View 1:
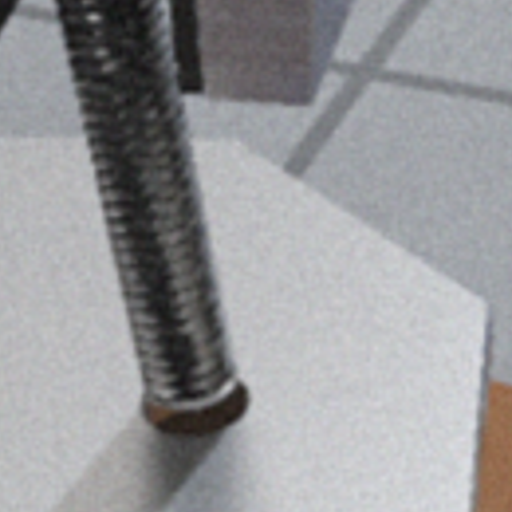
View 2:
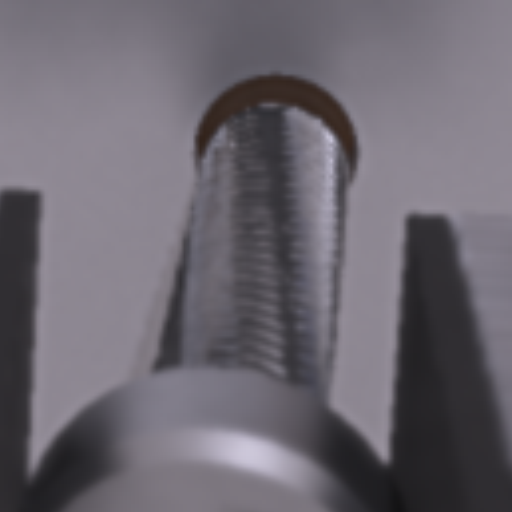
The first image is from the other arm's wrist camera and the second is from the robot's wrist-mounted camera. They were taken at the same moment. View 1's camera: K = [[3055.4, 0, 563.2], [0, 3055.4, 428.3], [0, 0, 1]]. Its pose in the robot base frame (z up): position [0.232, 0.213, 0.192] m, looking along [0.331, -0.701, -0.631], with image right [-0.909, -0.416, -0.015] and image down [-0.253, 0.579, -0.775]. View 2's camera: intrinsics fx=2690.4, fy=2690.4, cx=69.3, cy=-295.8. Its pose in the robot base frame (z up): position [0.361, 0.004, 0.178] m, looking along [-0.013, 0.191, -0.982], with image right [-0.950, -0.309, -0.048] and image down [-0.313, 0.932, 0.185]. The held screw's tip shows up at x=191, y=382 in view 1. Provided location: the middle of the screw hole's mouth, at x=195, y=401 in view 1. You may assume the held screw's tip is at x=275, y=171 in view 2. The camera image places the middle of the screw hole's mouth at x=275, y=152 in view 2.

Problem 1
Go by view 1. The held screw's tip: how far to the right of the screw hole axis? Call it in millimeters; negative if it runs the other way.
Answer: -0.2

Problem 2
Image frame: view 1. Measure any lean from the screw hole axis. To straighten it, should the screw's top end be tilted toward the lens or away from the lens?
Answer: Toward the lens, 2 degrees.

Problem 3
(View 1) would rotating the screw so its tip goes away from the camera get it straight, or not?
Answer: yes
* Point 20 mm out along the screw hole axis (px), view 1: x=171, y=197
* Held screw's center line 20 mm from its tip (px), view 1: x=146, y=174
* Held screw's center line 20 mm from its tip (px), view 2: x=251, y=322
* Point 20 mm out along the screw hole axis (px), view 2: x=287, y=301
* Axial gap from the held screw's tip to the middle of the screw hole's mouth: 2.2 mm
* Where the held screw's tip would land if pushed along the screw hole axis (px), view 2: x=274, y=157
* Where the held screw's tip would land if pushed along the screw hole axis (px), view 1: x=193, y=403
